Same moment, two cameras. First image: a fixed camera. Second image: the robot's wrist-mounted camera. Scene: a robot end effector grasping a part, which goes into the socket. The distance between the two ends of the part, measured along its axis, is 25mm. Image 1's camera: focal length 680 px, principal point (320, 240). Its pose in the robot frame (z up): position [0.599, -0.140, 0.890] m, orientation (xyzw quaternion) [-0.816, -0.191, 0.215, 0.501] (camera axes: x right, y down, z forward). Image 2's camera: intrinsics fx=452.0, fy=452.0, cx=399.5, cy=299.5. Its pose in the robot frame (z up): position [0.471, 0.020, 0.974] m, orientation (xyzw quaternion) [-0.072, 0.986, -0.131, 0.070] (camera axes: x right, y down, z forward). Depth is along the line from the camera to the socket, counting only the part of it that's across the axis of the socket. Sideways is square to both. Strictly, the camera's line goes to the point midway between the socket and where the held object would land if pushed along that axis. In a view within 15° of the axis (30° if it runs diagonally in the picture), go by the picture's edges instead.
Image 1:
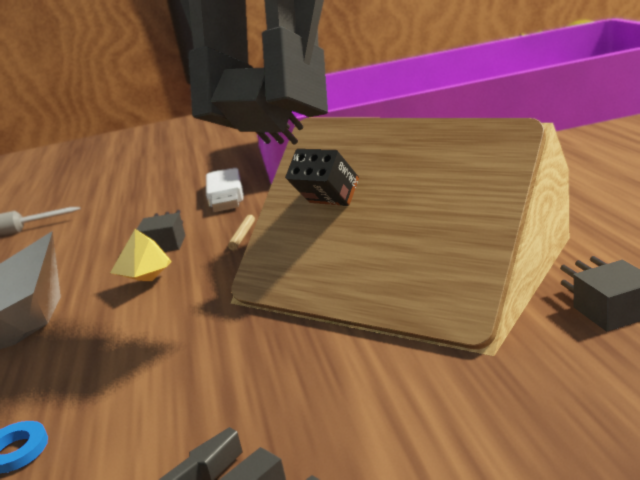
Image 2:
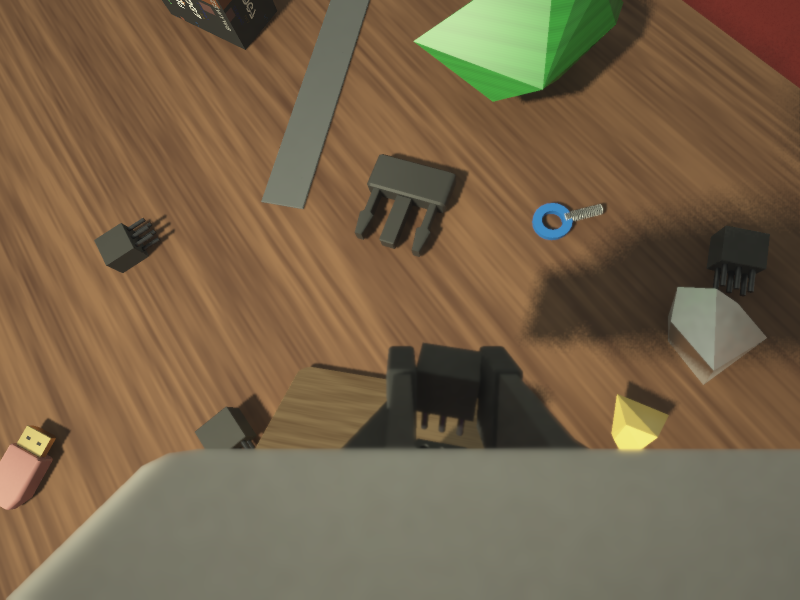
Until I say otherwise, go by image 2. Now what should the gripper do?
It's lined up and straight, so guide it straight in.
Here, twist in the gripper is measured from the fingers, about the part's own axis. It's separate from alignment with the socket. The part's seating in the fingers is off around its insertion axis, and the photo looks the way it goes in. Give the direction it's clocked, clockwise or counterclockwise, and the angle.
clockwise, 12°
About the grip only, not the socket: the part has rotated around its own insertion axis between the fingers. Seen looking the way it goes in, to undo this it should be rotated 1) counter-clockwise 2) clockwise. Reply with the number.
1
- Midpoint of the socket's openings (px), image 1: (311, 164)
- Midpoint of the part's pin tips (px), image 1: (284, 134)
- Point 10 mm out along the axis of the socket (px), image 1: (296, 147)
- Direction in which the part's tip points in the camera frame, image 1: [0.46, 0.44, 0.77]
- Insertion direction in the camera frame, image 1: [0.46, 0.44, 0.77]
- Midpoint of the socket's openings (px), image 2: (439, 458)
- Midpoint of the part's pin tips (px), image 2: (442, 422)
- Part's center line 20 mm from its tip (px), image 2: (448, 373)
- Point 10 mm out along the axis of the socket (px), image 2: (441, 438)
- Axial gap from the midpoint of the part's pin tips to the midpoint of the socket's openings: 0.0172 m
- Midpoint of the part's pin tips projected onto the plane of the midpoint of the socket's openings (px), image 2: (439, 458)
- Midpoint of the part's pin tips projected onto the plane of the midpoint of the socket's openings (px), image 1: (311, 164)
